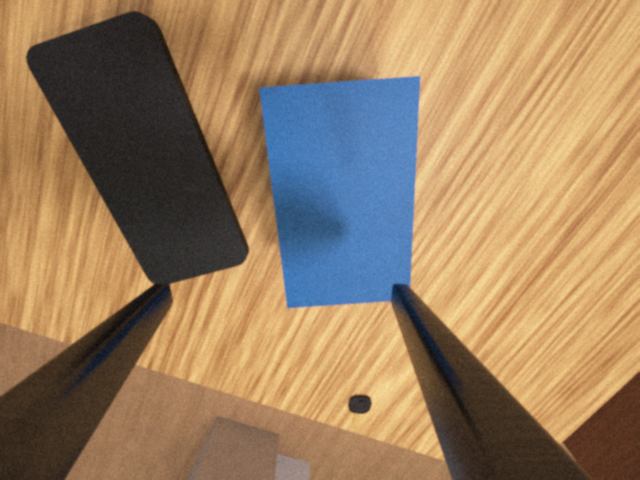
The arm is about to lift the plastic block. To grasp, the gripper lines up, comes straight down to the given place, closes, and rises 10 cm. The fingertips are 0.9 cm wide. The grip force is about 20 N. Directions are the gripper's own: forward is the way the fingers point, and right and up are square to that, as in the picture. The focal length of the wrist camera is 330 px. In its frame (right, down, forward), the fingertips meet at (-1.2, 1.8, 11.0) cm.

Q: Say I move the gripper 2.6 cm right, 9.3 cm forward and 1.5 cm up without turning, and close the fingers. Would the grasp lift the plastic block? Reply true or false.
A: true

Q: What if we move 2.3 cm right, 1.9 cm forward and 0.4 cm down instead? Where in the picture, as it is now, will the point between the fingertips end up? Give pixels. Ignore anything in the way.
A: (345, 277)

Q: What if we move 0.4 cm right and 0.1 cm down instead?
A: (293, 295)

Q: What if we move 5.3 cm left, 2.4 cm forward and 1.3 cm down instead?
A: (159, 289)

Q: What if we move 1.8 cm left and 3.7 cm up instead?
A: (215, 185)

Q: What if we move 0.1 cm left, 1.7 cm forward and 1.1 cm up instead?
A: (282, 241)

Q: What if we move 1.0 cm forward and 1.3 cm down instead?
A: (285, 309)

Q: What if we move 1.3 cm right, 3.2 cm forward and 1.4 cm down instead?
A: (318, 281)

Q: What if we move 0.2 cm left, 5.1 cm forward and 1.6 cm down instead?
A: (287, 265)
